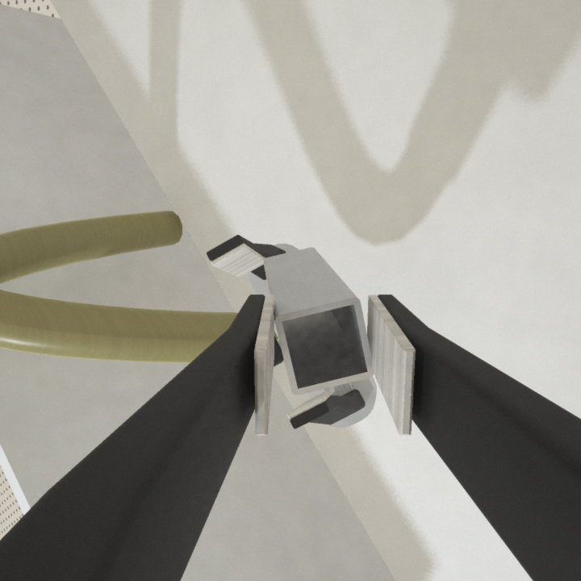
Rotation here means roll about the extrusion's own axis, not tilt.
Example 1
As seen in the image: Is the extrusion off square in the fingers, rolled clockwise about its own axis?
no

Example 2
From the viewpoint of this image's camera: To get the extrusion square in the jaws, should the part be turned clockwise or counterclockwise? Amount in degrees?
clockwise, 13°

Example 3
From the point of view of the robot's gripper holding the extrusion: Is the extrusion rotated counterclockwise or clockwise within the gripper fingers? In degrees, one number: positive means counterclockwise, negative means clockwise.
13

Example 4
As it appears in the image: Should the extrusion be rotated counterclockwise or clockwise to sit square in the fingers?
clockwise
